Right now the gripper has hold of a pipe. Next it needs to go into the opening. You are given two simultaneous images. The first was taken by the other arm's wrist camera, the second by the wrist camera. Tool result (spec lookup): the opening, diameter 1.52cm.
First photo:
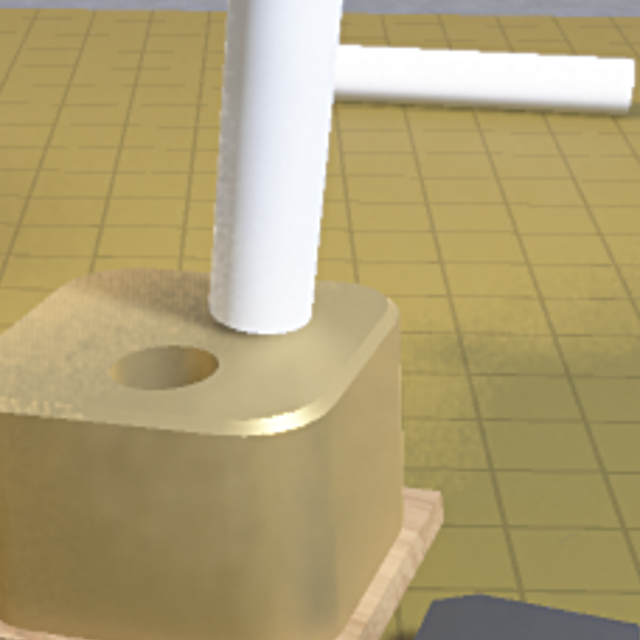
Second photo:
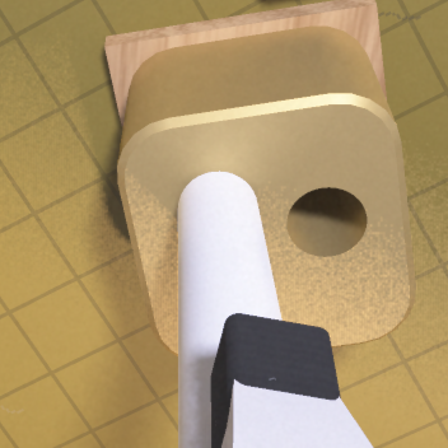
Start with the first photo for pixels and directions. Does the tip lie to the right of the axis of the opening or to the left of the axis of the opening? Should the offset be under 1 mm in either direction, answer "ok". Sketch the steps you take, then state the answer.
Tip at (260, 309), opening at (164, 367)
Gap along the axis ≈ 1.3 mm
Pushed straight in, it lands at (260, 318)
Its miss has a component of 99.8 px to the right
Scale that way ≈ 7.04 px/mm
Offset = 99.8 / 7.04 = 14.2 mm
Answer: right

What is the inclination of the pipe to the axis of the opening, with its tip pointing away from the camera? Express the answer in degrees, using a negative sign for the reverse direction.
6

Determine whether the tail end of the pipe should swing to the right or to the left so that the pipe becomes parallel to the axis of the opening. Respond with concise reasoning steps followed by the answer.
Tip at (260, 309)
30 mm back along its center line: (275, 111)
If it were straight, that would be at (247, 105)
The difference has a component of 27.2 px to the right
At about 7.32 px/mm, that's 27.2 / 7.32 = 3.7 mm
Its tail end leans asin(3.7 / 30) = 7° that way, so its tip points to the left
Answer: left

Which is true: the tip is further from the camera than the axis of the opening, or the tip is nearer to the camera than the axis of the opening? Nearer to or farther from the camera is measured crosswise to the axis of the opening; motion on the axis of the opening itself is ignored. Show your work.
The first photo: tip at (260, 309), opening at (164, 367)
The second photo: tip at (217, 209), opening at (326, 222)
Let g be the gap along the axis, d the offset away from the first photo's camera, and s the offset to the right in the first photo
s ≈ 14.2 mm
In the first photo it looks 7.1 mm out along the axis: 0.92 g + 0.39 d - 0.01 s = 7.1
In the second photo it looks -19.2 mm across the axis (right is positive): -0.95 d - 0.33 s = -19.2
Solving: g = 1.4 mm, d = 15.3 mm
Answer: further
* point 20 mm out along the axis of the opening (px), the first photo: (151, 228)
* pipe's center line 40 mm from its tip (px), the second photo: (228, 308)
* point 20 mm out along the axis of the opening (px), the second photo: (340, 284)
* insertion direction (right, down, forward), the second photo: [0.01, -0.38, 0.92]
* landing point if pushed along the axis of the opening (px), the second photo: (217, 205)
